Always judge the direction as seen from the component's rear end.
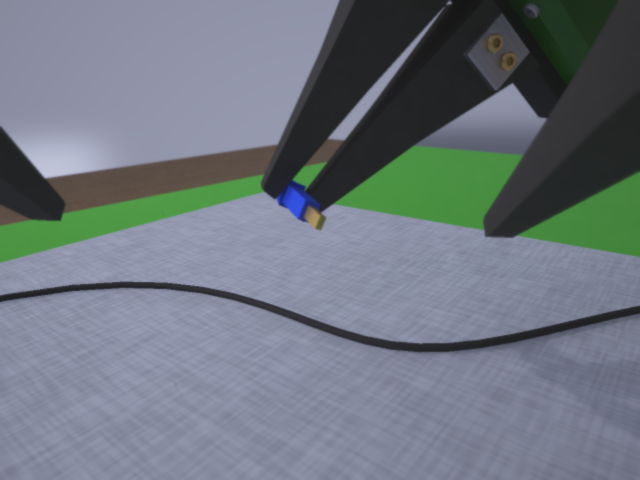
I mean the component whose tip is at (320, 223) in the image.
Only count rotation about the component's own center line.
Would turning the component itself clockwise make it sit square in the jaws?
no
